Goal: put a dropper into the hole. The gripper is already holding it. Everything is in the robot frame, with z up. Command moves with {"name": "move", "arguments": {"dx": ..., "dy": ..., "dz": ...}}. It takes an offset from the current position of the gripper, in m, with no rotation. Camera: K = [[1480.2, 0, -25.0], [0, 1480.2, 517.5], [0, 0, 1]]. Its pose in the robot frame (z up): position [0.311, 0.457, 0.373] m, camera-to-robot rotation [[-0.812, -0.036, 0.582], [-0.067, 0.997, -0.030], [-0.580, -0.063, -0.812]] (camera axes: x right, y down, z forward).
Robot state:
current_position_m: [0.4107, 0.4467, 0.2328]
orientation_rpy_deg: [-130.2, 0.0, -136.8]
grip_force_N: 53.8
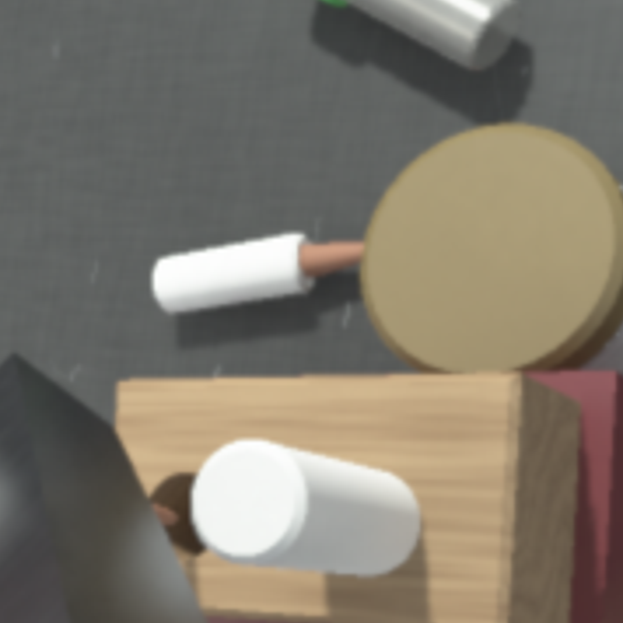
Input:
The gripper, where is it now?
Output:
[0.4107, 0.4467, 0.2328]
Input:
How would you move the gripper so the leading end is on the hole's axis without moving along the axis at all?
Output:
{"name": "move", "arguments": {"dx": 0.0006, "dy": -0.0007, "dz": 0.0000}}
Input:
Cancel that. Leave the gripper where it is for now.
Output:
{"name": "move", "arguments": {"dx": 0.0000, "dy": 0.0000, "dz": 0.0000}}
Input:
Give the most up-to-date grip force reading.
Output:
53.8 N
